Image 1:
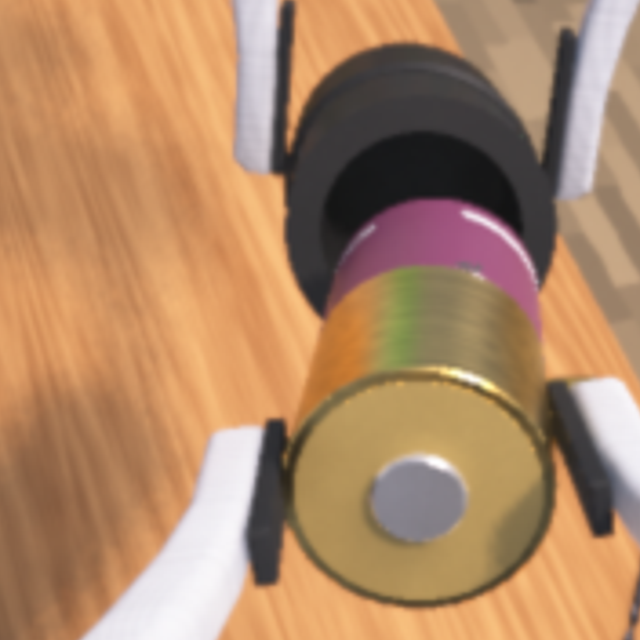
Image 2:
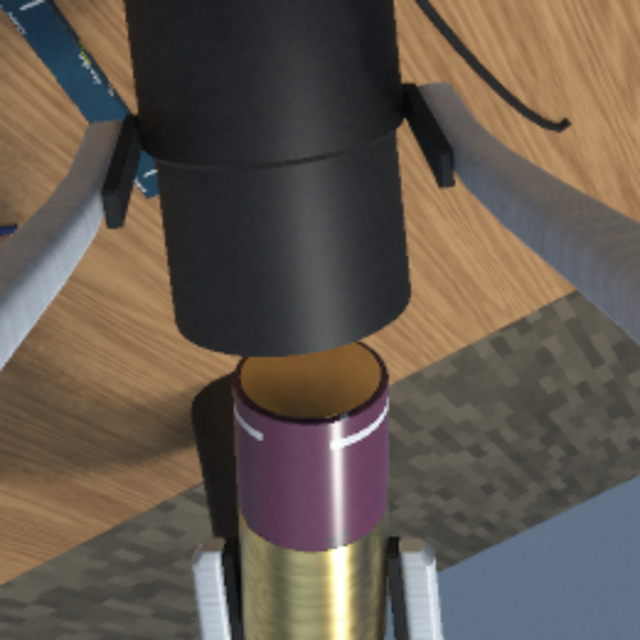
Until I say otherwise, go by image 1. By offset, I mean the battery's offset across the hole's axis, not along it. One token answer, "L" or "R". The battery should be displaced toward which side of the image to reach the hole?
L
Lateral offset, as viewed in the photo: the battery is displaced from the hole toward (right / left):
Right
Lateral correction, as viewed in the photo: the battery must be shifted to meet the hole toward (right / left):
Left
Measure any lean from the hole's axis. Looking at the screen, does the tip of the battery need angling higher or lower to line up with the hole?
Lower
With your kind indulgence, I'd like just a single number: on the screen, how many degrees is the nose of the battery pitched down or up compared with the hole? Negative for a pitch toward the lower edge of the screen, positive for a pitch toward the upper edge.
+6°
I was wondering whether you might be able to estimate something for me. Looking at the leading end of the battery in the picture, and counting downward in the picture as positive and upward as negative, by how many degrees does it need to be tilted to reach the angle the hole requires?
+6°
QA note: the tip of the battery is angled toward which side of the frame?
Right
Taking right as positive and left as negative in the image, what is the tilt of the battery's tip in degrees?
5°
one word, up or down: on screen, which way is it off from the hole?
down
